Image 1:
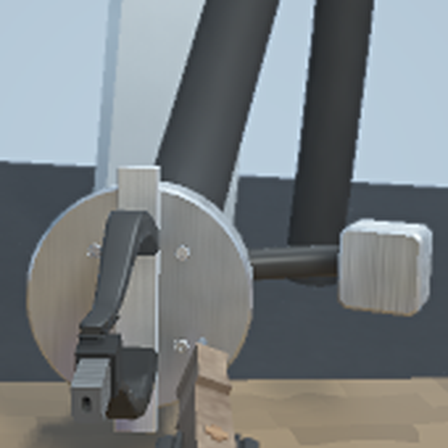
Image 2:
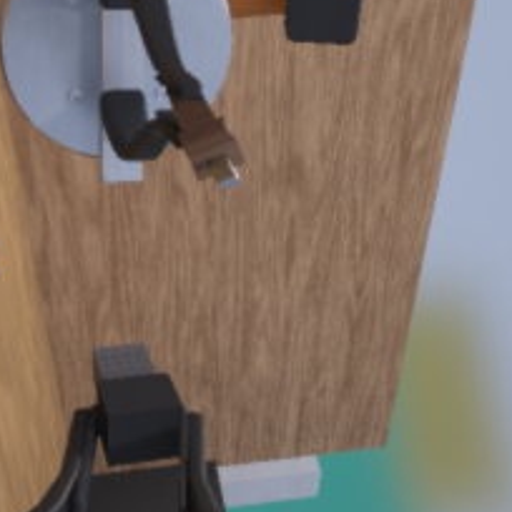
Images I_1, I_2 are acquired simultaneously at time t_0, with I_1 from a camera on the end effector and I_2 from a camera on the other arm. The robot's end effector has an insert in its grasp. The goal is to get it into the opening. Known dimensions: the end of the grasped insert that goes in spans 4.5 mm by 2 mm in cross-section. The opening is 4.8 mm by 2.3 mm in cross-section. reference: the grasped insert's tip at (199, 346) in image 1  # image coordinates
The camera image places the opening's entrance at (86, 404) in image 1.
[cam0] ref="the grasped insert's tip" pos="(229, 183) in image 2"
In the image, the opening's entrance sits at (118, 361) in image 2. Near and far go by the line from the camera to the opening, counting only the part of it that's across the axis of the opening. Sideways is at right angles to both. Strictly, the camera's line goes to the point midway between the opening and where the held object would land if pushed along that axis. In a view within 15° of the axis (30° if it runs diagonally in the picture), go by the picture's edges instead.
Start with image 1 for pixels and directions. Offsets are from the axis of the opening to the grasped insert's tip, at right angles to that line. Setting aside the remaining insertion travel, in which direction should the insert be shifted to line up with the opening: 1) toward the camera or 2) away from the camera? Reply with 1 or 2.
2
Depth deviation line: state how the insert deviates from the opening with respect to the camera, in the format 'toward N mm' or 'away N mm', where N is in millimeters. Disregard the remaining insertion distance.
toward 32.8 mm
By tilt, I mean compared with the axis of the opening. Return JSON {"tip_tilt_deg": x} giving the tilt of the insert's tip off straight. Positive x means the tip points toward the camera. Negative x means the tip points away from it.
{"tip_tilt_deg": -6.0}
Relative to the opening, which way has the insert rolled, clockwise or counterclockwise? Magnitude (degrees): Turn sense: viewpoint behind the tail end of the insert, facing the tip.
Unclear from this view: probably between 39.0 deg clockwise and 9.0 deg clockwise. A closer look or another angle would help.
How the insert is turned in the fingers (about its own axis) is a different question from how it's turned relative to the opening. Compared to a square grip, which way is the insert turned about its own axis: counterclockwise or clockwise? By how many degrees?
Can't tell exactly from this view: probably between 47.0 deg clockwise and 17.0 deg clockwise. I'd look again from closer, or from another side.
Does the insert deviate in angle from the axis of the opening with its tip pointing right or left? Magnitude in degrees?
left, 3.8 deg
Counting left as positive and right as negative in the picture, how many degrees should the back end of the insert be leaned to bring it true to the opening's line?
3.8°
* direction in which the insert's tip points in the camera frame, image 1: [-0.05, -0.27, 0.96]
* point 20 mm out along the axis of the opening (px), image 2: (100, 313)
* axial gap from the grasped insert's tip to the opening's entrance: 18.4 mm
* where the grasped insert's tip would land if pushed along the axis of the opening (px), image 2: (259, 216)
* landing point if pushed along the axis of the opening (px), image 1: (205, 306)
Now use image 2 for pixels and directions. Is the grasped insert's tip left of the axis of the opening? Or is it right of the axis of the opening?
right
